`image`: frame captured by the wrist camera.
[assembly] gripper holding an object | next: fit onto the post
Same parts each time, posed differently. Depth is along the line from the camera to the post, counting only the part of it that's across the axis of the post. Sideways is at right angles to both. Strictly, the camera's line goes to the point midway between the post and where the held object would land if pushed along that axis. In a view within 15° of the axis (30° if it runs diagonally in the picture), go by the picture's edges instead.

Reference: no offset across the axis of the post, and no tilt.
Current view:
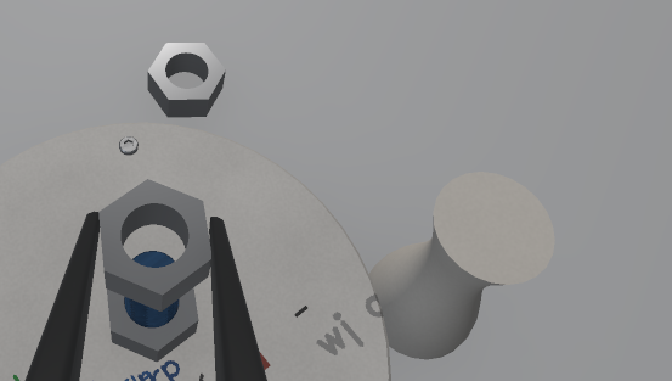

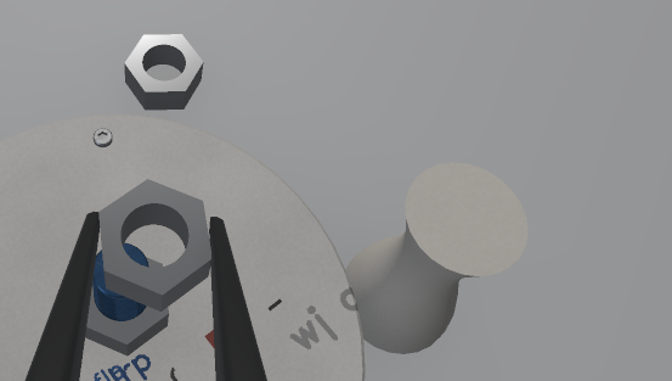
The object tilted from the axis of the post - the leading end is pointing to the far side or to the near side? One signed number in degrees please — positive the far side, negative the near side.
0.0
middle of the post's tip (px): [120, 269]

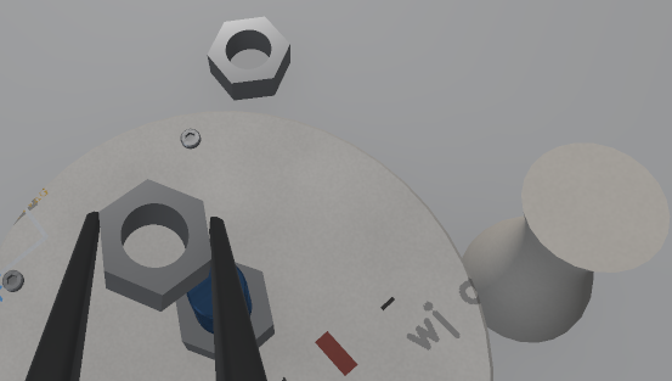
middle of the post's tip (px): [216, 287]

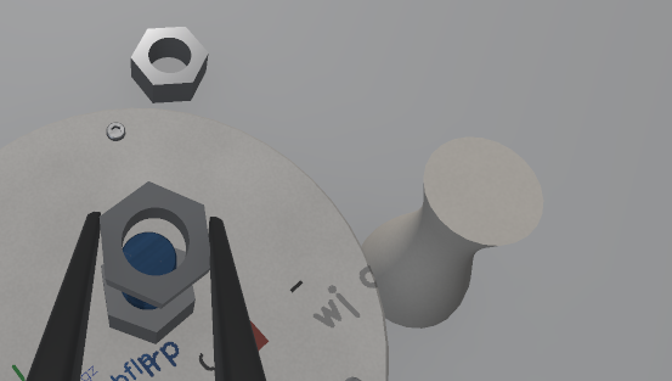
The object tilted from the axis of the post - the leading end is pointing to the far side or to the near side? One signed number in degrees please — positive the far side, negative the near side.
11.9
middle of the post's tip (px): [148, 257]

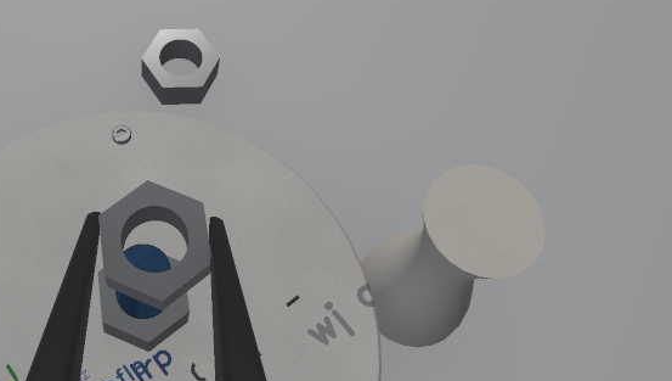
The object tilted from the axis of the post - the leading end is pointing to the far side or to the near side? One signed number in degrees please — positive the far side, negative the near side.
5.2
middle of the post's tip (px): [142, 270]

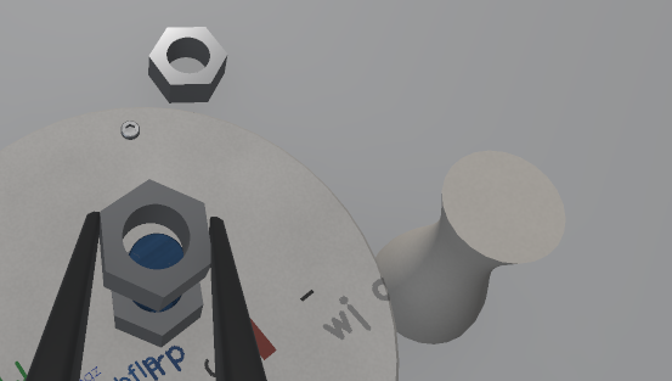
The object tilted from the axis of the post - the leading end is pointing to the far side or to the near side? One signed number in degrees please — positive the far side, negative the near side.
2.3
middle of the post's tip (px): [157, 259]

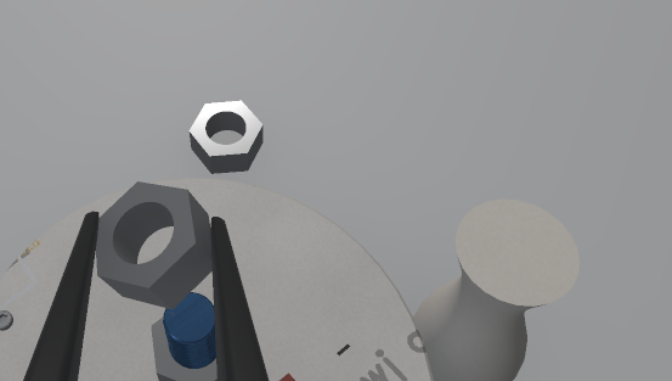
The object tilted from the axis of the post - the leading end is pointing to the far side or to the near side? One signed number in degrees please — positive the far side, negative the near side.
-4.3
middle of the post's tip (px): [189, 316]

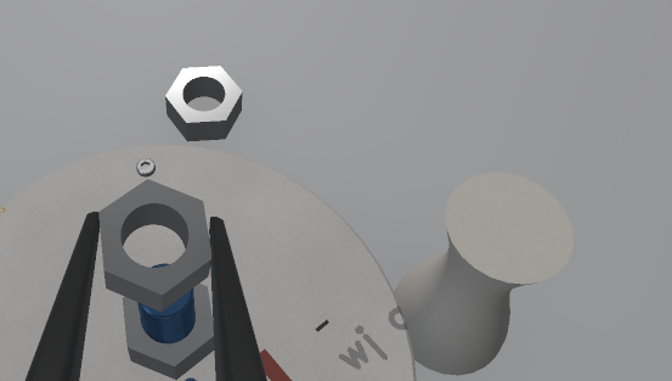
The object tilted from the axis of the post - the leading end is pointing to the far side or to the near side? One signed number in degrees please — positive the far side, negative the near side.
4.4
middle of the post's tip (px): [164, 289]
